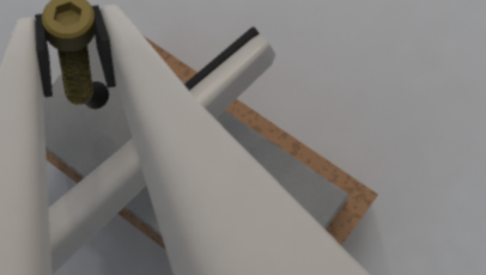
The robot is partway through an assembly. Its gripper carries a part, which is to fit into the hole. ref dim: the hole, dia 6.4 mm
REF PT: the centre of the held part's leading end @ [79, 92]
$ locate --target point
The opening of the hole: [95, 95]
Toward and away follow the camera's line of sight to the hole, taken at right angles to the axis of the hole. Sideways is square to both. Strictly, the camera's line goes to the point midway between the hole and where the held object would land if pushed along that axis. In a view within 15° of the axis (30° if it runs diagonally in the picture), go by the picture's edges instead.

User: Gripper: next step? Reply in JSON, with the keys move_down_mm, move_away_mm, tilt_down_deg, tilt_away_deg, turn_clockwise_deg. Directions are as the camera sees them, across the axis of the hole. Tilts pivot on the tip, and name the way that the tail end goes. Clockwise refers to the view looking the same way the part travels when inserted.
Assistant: {"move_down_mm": -1.3, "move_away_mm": 1.1, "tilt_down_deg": 22, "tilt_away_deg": -1, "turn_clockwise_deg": 0}
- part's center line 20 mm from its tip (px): [71, 43]
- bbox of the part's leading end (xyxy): [65, 80, 92, 105]
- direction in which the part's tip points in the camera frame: [0.06, 0.44, 0.89]
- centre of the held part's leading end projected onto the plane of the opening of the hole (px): [96, 102]
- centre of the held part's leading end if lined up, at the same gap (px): [77, 84]
